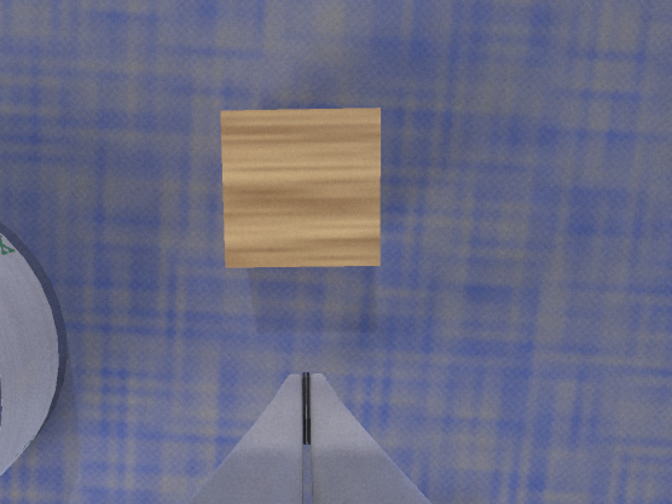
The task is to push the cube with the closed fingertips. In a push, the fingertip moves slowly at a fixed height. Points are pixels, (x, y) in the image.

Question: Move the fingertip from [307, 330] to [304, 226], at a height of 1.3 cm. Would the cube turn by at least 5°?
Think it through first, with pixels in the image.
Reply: In the image, it goes mostly up.
The center of mass is at [301, 185].
The push's line passes through the center of mass.
Pushing up, through the center of mass, slides it with almost no turn.
Answer: No.
